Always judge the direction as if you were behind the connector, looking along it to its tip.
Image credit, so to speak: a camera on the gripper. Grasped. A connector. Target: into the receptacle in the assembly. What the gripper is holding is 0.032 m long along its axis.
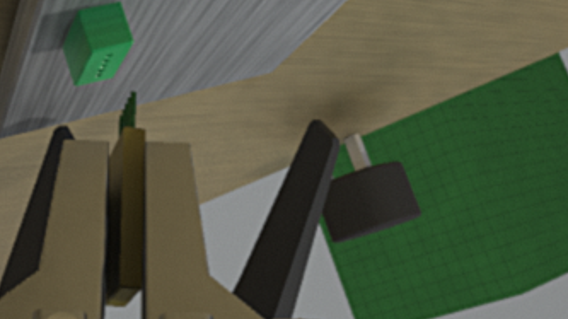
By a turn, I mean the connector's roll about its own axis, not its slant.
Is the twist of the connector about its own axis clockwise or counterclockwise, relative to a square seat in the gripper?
clockwise
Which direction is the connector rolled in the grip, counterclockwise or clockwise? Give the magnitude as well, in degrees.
clockwise, 10°
